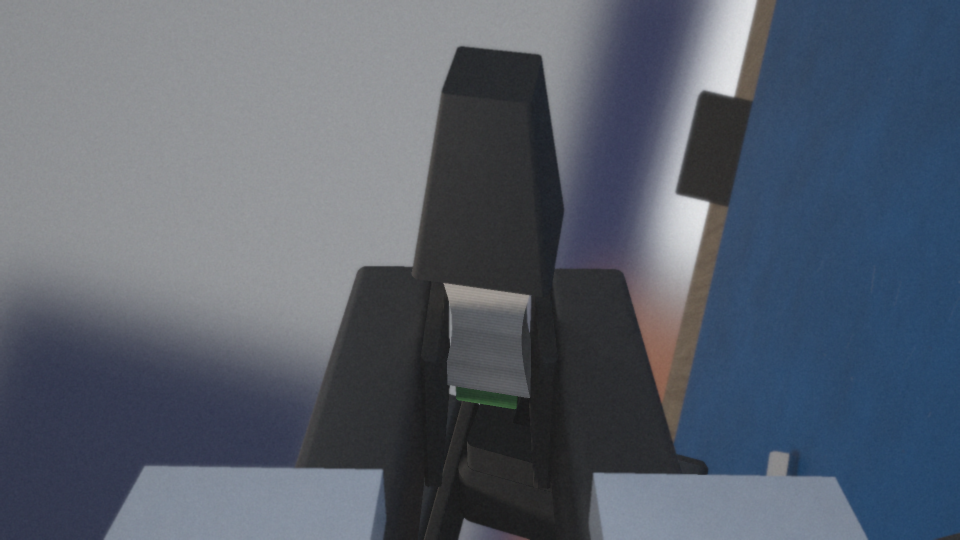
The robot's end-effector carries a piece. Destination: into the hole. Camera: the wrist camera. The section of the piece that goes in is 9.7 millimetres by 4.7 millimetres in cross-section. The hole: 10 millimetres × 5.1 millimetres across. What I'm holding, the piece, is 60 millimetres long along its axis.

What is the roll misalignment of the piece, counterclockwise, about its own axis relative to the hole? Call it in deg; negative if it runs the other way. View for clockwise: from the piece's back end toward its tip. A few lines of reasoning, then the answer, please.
Across its tip, its midline runs from (460, 388) to (517, 397)
Matched to the hole, that would run from (461, 385) to (516, 400)
So it's rolled about 7° counterclockwise
Answer: +7
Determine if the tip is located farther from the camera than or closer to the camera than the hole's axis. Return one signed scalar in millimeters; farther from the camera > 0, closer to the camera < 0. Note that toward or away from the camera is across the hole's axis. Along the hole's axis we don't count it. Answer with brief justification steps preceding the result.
Tip at (488, 392), hole at (547, 417)
Gap along the axis ≈ 3.3 mm
Pushed straight in, it lands at (488, 404)
Its miss has a component of 9.4 px farther from the camera
Scale that way ≈ 5.27 px/mm
Offset = 9.4 / 5.27 = 1.8 mm
Answer: +1.8
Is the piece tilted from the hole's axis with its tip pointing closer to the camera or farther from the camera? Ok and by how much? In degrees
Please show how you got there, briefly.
If it were straight, the piece would be seen about 35° from end-on
It's seen about 33° from end-on
Its back end leans 35 - 33 = 2° closer to the camera, so its tip points farther from the camera
Answer: 2° farther
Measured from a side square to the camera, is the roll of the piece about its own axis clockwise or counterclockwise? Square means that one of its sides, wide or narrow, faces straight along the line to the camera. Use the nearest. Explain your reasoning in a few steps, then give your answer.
Across its tip, its midline runs from (460, 388) to (517, 397)
Square to the camera, that would run from (459, 392) to (517, 393)
So it's rolled about 10° clockwise
Answer: Clockwise
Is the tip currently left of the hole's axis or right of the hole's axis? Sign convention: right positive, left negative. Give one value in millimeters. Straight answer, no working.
-9.5
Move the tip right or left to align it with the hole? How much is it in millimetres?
9.5 mm right
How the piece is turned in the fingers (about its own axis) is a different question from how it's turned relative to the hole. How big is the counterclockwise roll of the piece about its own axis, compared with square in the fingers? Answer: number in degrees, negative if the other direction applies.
-10
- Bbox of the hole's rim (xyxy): [512, 397, 581, 439]
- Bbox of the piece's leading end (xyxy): [457, 376, 519, 409]
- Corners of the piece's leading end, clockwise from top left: (463, 376), (519, 385), (515, 409), (457, 400)
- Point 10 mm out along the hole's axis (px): (551, 381)
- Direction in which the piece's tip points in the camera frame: [0.00, 0.66, 0.75]
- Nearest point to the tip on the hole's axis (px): (548, 406)
